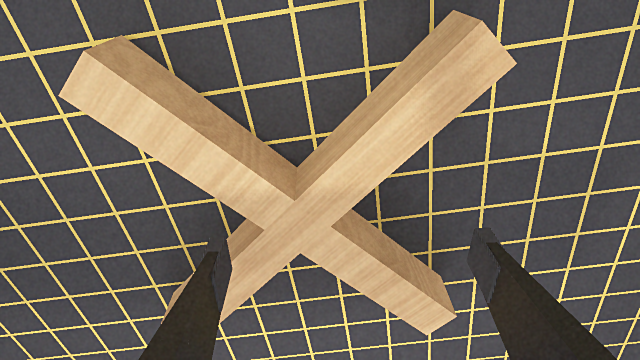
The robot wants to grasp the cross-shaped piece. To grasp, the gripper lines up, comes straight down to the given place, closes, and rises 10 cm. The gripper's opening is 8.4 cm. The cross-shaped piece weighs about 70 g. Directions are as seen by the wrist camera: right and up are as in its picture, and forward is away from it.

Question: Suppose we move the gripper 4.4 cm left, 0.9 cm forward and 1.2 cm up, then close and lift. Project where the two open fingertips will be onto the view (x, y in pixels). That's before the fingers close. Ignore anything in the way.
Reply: [117, 216] and [341, 208]

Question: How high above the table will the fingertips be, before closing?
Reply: 1.2 cm

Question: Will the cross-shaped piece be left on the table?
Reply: Yes.

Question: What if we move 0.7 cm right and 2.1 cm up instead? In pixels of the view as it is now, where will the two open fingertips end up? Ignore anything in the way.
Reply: [248, 191] and [488, 183]

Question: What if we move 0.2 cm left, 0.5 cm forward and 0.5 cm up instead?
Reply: [227, 236] and [458, 229]
